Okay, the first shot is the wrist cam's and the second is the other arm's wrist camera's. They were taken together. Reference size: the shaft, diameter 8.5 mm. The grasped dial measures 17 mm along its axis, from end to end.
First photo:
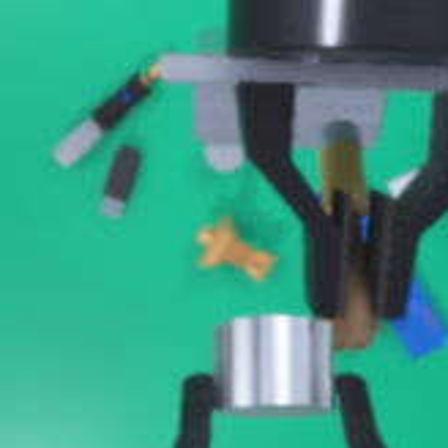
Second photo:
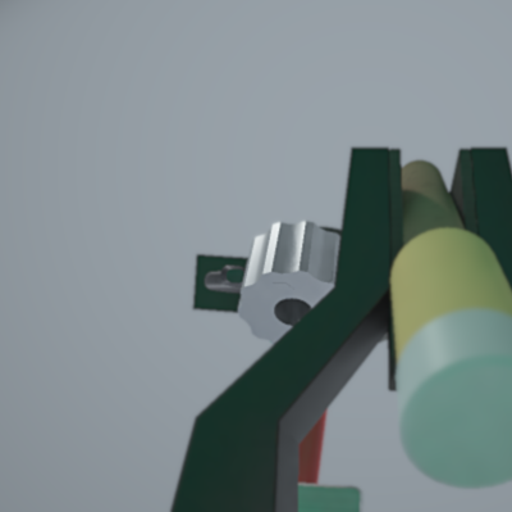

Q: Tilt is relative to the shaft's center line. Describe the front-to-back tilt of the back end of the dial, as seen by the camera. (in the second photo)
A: Leaning toward the camera

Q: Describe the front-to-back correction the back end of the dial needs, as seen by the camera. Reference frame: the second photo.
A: Leaning away from the camera

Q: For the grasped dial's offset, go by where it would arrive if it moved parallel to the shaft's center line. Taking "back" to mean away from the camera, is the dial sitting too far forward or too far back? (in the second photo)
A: too far back

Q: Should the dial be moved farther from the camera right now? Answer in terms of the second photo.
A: No

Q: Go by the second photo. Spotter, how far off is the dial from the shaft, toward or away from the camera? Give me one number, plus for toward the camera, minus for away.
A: -36.2 mm

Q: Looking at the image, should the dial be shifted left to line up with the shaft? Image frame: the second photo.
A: No

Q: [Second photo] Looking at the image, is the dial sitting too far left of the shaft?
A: Yes

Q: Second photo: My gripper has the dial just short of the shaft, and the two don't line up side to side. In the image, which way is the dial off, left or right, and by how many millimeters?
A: Left, 22.6 mm
